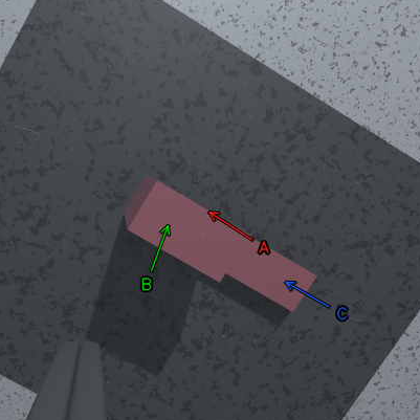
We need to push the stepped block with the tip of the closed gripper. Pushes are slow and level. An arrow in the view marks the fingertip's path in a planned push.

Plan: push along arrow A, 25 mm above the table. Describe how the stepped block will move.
It slides, and turns counterclockwise by about 10° (seen from above).
